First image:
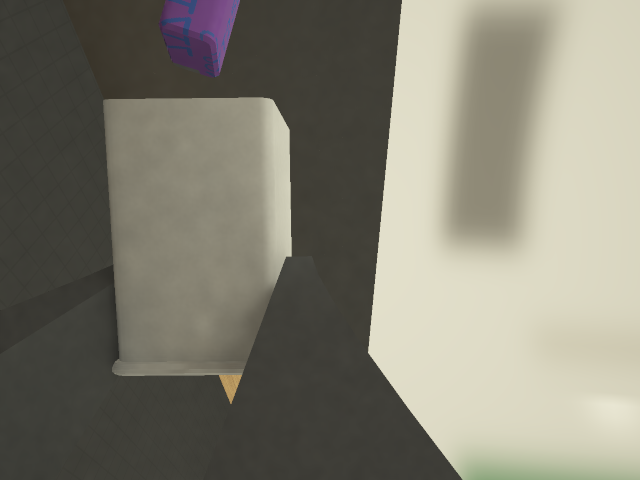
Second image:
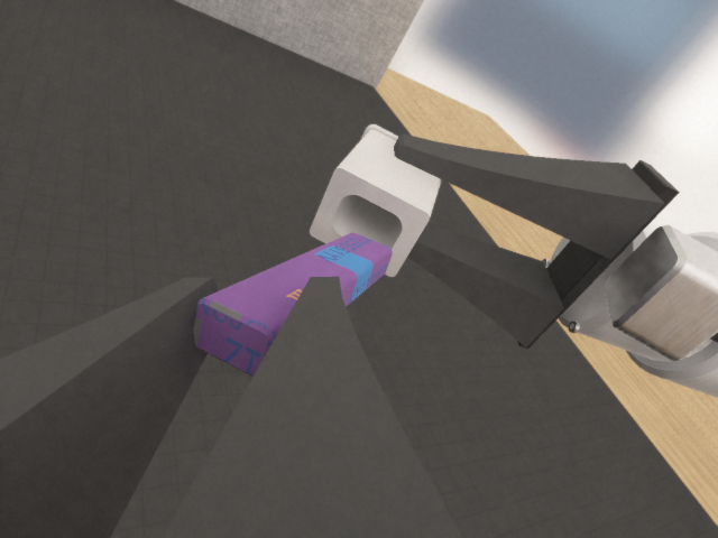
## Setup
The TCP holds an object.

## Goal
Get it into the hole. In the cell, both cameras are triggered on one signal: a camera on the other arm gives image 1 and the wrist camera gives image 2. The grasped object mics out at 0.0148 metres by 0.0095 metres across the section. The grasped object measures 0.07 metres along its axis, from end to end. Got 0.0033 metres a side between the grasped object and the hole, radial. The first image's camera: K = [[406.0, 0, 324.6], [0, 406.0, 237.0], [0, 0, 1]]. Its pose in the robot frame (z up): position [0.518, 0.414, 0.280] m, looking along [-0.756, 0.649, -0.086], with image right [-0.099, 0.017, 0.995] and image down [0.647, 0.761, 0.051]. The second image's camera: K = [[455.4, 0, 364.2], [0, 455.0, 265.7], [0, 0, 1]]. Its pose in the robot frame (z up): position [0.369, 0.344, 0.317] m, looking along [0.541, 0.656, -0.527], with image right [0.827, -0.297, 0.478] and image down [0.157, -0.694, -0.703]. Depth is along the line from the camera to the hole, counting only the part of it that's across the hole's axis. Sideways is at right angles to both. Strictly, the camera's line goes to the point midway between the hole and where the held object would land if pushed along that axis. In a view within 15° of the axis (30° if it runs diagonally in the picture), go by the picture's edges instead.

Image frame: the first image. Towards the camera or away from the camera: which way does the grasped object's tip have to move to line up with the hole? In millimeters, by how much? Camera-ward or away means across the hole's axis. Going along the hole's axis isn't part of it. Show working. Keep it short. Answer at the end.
The first image: leading end at [190, 55], hole at [213, 118]
The second image: leading end at [367, 253], hole at [366, 225]
Let g be the gap along the axis, d the offset away from the first image's camera, and s the offset to the right in the first image
s ≈ -3.7 mm
In the first image it looks 10.9 mm out along the axis: 0.98 g - 0.18 d = 10.9
In the second image it looks 4.3 mm across the axis (right is positive): -0.95 d - 0.31 s = 4.3
Solving: g = 10.5 mm, d = -3.3 mm
Final answer: Away, 3.3 mm
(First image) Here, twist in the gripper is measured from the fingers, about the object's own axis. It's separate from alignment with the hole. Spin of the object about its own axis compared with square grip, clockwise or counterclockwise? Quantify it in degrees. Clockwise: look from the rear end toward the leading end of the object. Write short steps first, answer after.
Across its leading end, its midline runs from [167, 48] to [212, 62]
Square in the fingers, that would run from [167, 44] to [212, 65]
So it's rolled about 20° clockwise
Final answer: Clockwise, 20 degrees
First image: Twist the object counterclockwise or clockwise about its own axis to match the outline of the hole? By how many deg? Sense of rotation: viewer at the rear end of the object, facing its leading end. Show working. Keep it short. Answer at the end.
Across its leading end, its midline runs from [167, 48] to [212, 62]
Matched to the hole, that would run from [169, 50] to [212, 60]
So it's rolled about 10° counterclockwise
Final answer: Clockwise, 10 degrees
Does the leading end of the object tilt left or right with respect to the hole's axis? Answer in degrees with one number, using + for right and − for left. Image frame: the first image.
-17
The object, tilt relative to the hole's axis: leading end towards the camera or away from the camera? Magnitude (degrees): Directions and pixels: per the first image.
Towards, 8 degrees
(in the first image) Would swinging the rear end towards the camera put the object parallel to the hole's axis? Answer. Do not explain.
Yes
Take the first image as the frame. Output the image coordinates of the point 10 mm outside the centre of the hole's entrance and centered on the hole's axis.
[211, 65]
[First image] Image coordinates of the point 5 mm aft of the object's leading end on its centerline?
[197, 30]
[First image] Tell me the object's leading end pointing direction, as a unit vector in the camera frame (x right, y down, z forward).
[-0.23, 0.97, -0.11]
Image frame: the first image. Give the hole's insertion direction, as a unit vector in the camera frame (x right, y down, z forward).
[0.01, 0.99, 0.10]
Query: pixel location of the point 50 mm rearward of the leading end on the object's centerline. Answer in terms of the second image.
[287, 303]
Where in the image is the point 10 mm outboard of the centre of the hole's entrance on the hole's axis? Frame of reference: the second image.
[358, 240]
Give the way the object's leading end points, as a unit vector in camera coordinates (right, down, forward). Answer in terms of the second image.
[0.33, -0.22, 0.92]
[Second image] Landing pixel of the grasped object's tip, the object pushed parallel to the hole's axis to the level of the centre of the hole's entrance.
[375, 237]
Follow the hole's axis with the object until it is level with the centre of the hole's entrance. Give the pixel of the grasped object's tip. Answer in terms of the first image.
[193, 114]
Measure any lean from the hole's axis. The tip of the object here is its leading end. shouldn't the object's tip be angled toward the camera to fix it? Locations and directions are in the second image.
yes
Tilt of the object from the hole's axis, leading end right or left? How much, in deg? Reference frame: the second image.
Right, 12 degrees
